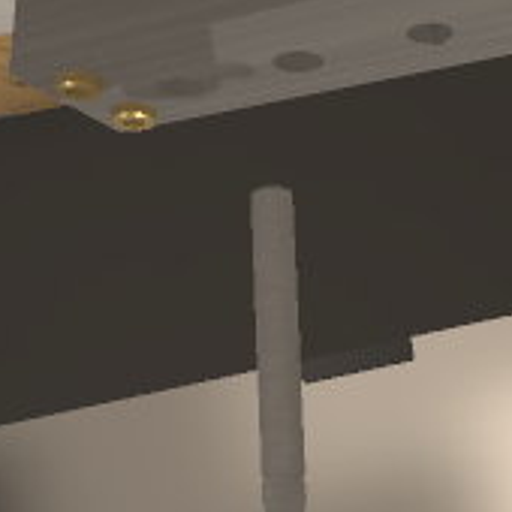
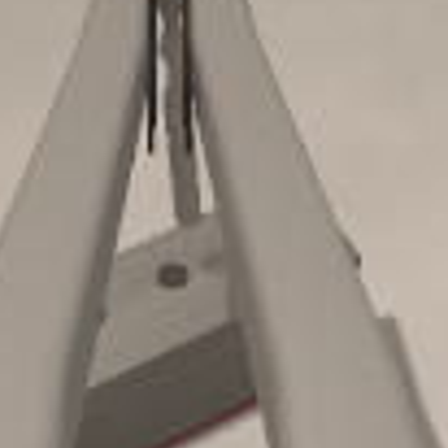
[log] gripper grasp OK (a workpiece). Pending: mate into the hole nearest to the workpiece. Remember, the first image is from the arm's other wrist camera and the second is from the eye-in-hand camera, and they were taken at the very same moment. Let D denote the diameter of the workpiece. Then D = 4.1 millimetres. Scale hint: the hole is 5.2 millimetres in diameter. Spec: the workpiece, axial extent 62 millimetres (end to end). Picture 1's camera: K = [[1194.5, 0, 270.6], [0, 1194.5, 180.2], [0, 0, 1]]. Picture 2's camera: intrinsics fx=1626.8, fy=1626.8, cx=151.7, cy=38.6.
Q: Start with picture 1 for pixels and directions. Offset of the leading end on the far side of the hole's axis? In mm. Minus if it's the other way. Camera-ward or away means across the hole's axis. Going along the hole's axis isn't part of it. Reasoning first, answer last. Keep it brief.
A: Picture 1: leading end at x=271, y=190, hole at x=298, y=61
Picture 2: leading end at x=188, y=218, hole at x=172, y=276
Let g be the gap along the axis, d the offset away from picture 1's camera, and s the offset to the right in picture 1
s ≈ -2.5 mm
In picture 1 it looks 12.8 mm out along the axis: 0.91 g + 0.41 d = 12.8
In picture 2 it looks 8.8 mm out along the axis: 0.55 g + 0.84 d + 0.01 s = 8.8
Solving: g = 13.2 mm, d = 1.8 mm
So: 1.8
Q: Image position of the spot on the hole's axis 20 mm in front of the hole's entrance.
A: x=296, y=252
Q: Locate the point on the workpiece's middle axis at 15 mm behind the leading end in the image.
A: x=277, y=339
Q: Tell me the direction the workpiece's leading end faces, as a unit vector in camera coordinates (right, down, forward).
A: [-0.04, -0.95, 0.32]
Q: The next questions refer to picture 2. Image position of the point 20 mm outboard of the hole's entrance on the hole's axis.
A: x=171, y=202
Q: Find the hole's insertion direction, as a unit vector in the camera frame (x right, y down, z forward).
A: [0.02, 0.66, 0.75]
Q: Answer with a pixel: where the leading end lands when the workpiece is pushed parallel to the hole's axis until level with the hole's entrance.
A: x=188, y=265
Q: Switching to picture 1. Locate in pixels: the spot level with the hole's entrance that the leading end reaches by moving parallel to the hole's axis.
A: x=273, y=69
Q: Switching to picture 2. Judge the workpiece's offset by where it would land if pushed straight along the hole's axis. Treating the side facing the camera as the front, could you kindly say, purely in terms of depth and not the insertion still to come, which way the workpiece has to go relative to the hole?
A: Toward the front
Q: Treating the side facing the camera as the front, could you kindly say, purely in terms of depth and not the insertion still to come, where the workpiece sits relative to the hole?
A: Behind it
